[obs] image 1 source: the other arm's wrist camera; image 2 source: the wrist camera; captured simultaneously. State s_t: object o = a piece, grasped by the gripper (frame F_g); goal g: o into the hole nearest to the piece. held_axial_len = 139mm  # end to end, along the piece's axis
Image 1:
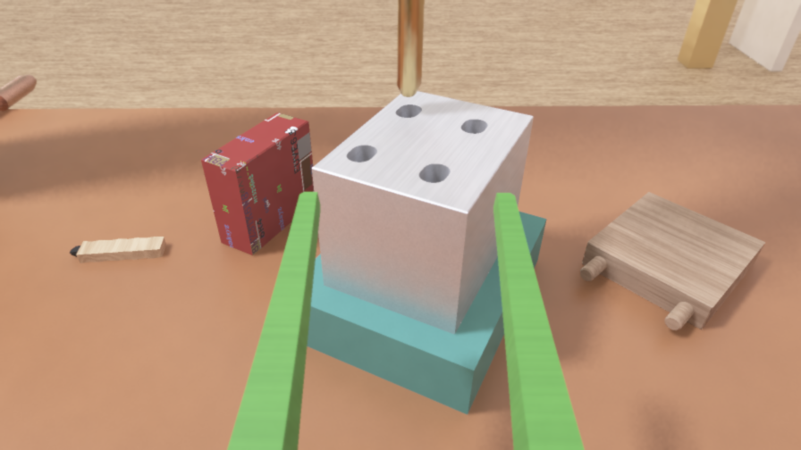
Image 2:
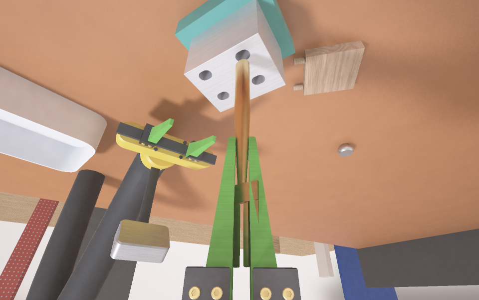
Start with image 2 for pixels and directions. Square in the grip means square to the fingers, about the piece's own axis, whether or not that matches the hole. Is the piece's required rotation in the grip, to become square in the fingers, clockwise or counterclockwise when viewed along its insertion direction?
Clockwise

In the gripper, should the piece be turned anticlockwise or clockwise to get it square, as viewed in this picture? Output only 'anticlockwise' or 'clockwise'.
clockwise
